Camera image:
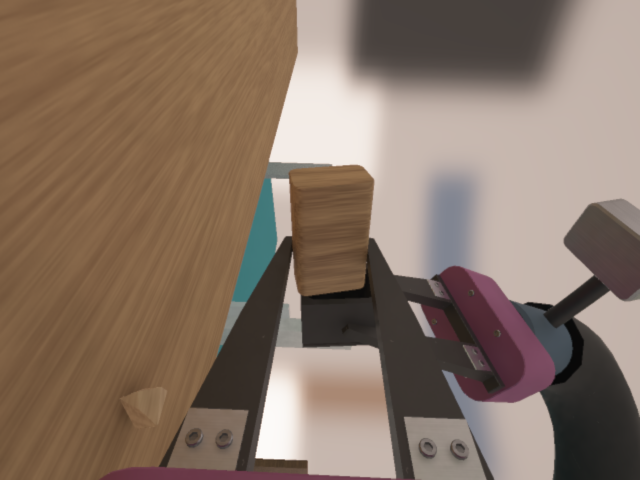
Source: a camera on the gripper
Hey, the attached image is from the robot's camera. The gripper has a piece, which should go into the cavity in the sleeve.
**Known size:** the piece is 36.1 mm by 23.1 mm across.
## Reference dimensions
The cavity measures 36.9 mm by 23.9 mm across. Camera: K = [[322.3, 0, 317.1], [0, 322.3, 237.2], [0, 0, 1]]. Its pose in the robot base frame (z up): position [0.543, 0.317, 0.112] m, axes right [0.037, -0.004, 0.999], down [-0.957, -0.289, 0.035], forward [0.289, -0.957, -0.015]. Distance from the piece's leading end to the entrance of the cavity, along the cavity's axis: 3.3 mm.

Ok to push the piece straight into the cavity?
No. Swing the piece's tail end 6° toward the camera, pivoting on its tip. Turn it 9° clockwise, as seen from its tail end. Shift the piece 6.2 mm right and 1.0 mm away from the camera. Then slide it straight in.
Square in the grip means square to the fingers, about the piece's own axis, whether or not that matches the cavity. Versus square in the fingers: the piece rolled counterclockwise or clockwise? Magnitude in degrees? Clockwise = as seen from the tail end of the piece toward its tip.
Counterclockwise, 14°
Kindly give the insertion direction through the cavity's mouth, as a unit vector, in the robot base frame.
[-0.56, -0.83, 0.01]
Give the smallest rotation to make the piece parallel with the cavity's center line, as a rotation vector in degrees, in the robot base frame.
[0, 0, 6]
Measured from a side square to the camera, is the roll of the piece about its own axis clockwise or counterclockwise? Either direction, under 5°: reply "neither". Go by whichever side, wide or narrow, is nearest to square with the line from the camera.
Counterclockwise
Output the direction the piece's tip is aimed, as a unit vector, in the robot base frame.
[-0.64, -0.77, 0.02]
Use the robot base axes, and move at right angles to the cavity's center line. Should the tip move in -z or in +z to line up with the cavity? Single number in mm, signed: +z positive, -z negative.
6.3
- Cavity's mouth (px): (339, 282)
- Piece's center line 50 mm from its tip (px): (330, 196)
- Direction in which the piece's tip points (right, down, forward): [0.00, 0.84, 0.55]
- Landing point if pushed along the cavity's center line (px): (328, 282)
